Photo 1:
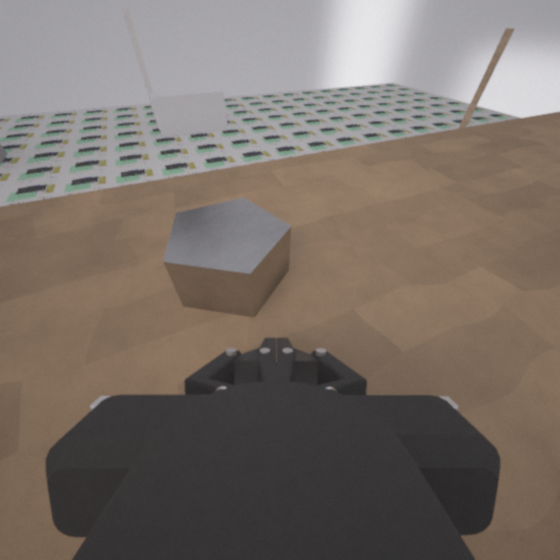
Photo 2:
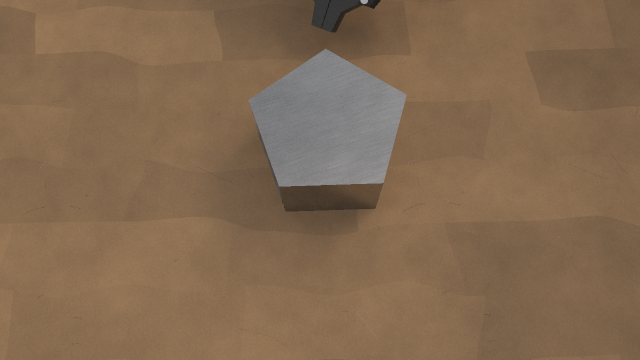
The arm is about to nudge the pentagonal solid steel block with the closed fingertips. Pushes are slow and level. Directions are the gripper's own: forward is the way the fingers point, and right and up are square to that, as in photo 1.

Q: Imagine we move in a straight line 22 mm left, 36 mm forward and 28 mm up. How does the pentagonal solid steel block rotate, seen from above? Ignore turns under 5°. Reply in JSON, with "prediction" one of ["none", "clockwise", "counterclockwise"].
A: {"prediction": "none"}

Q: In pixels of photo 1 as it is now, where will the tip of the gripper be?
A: (243, 286)

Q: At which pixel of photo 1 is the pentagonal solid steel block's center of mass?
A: (230, 255)

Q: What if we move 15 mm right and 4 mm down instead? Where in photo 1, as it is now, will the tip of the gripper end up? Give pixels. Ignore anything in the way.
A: (303, 355)
